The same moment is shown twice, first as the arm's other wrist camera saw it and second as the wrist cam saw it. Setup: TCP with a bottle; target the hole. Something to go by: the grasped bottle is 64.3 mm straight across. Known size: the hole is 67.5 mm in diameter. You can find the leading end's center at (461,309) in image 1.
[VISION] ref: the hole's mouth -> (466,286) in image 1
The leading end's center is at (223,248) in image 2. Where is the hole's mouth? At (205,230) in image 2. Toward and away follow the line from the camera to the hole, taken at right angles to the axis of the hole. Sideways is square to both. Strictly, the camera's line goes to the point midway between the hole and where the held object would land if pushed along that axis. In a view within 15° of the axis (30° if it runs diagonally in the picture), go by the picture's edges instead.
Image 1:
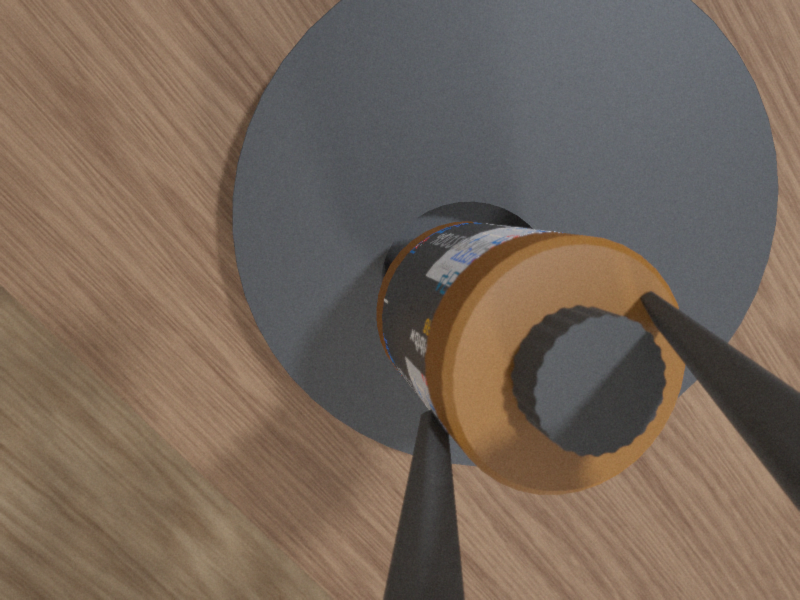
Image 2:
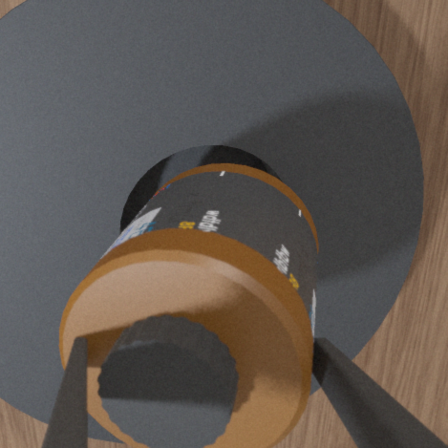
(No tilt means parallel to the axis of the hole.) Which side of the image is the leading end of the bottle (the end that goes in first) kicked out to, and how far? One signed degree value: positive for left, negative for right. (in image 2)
-18°
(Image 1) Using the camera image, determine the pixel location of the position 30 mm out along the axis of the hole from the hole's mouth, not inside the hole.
(472,317)
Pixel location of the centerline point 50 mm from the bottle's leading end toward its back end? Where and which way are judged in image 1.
(518,341)
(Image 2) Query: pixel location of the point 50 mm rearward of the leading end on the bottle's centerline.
(197,312)
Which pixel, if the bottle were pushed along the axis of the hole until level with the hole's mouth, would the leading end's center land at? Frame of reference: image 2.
(214,230)
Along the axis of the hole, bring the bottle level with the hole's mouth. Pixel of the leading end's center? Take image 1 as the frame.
(458,291)
